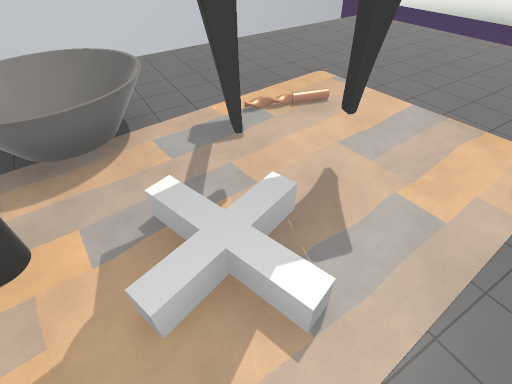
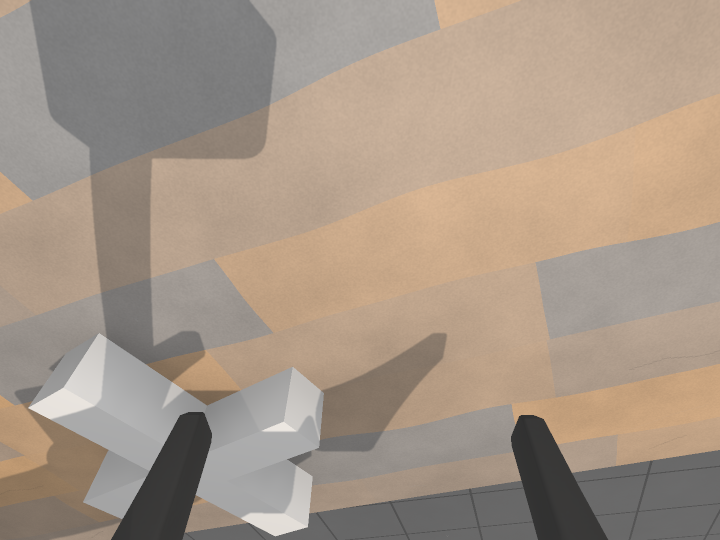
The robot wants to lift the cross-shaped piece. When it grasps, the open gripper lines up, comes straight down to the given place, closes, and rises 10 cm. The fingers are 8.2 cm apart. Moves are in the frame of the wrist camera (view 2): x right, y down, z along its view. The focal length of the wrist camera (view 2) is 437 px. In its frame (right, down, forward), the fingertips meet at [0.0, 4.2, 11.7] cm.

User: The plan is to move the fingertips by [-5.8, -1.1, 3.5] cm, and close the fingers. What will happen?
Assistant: A finger hits the cross-shaped piece on the way in.

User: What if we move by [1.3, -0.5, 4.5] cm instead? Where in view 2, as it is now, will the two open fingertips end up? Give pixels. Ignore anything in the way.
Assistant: [284, 367] and [506, 369]

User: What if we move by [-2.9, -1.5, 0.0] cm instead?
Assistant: [99, 369] and [405, 372]
